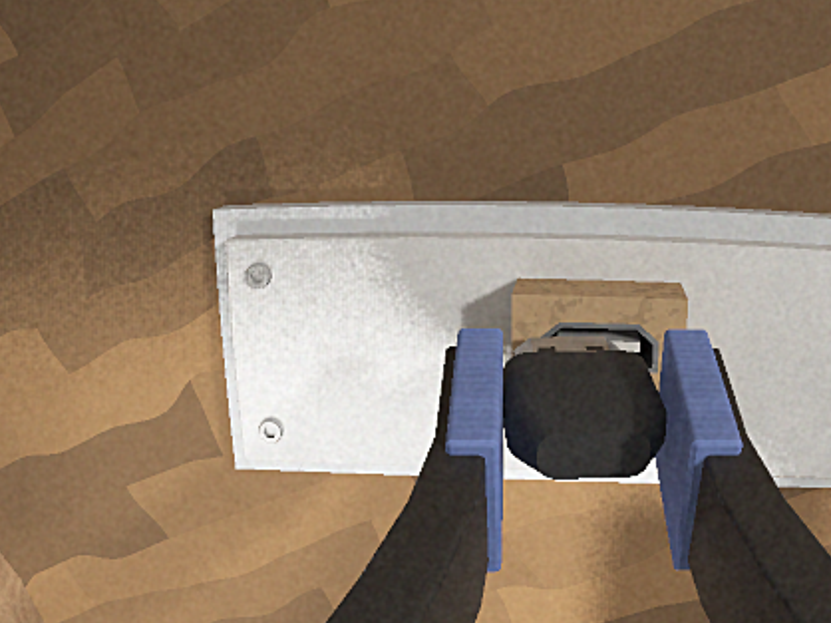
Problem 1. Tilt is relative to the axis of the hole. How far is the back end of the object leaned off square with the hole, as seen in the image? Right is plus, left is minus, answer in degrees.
7.5°

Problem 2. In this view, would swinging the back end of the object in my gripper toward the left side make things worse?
No

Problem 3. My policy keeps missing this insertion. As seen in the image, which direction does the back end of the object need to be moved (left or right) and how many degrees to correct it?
Left, 7.5 degrees

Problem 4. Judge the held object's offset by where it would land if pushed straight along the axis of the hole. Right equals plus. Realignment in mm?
4 mm

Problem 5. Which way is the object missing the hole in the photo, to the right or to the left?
It's missing it to the left.

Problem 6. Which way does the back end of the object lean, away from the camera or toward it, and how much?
Away from the camera, 7.5 degrees.

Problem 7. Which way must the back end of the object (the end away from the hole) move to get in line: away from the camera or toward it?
Toward it

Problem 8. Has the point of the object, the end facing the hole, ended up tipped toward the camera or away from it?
Toward the camera
